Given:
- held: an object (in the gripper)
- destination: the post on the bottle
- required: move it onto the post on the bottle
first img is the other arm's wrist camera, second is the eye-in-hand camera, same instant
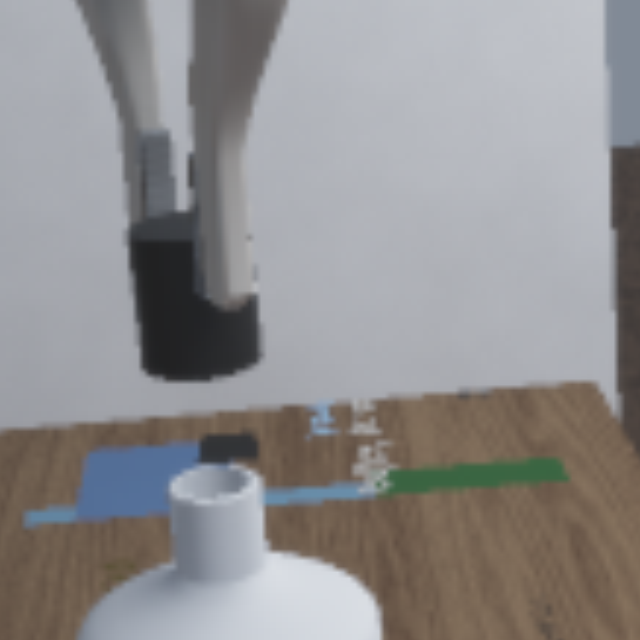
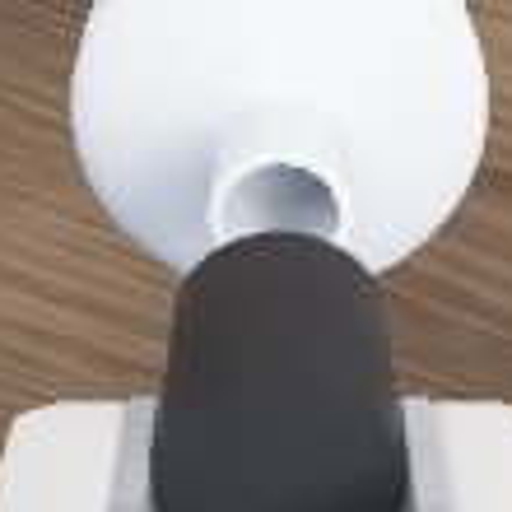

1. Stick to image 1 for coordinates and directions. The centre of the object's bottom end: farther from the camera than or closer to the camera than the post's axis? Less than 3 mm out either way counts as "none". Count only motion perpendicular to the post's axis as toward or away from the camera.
none
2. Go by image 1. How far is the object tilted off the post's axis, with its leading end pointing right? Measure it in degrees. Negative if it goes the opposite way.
0
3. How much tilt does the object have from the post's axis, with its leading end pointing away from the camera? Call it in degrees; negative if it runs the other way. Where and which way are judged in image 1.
0
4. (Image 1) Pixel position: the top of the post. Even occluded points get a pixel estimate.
[213, 482]
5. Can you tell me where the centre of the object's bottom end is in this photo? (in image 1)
[202, 361]
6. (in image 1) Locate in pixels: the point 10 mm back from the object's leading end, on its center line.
[193, 284]
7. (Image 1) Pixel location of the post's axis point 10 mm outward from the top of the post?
[205, 408]
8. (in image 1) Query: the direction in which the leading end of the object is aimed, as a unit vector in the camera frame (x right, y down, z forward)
[0.10, 0.96, 0.26]
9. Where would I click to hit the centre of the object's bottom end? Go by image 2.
[280, 322]
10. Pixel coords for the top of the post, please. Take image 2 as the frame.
[280, 217]
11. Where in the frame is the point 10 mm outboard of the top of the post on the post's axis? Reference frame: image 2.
[281, 280]
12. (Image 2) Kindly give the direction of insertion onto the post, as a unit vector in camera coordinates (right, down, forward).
[0.00, -0.45, 0.89]
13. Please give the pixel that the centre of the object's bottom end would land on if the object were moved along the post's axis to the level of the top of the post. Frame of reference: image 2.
[279, 215]
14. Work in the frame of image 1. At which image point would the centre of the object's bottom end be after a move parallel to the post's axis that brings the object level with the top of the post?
[214, 482]
